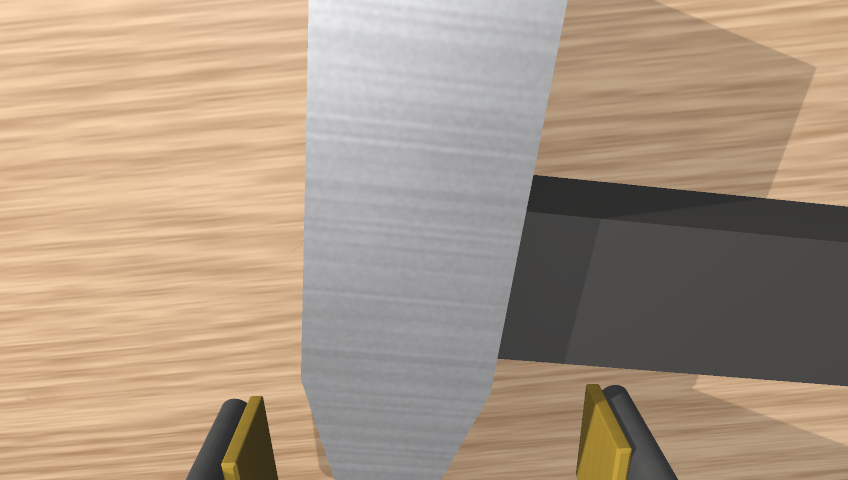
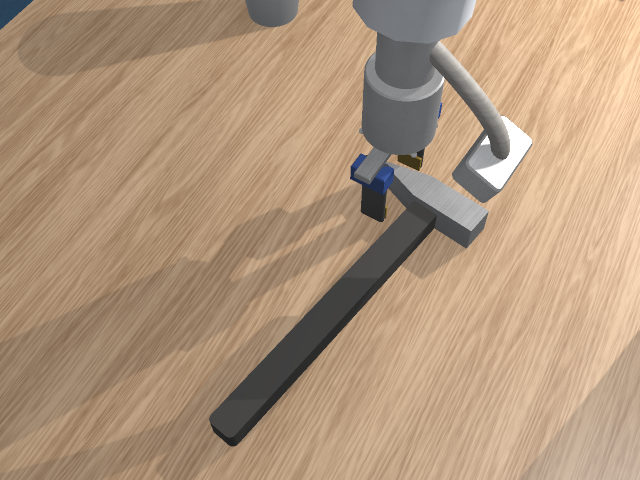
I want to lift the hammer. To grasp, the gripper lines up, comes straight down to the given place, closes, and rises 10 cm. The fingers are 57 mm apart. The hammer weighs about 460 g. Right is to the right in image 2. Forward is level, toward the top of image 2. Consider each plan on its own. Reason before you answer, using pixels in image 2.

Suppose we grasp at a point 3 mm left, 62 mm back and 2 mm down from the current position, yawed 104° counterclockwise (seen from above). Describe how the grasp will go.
Open fingertips: [358, 241] and [426, 260]
Their height above the table: 6 mm
Way in: clear.
The fingers overlap it by 13 mm from their tips.
Width at the pads: 32 mm
Once gripped, the pads press on it head-on.
Weight: about 460 g
Center of mass: [423, 218], 37 mm horizontally from the middle of where it's gripped
The pads can hold that.
Answer: It's held firmly, and lifts cleanly.

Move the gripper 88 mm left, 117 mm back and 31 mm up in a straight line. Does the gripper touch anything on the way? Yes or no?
Path of the gripper's tip: [391, 188] to [282, 290]
Height above the table: 8 mm to 39 mm
After 16 mm, a finger hits the hammer at [410, 169].
Answer: Yes
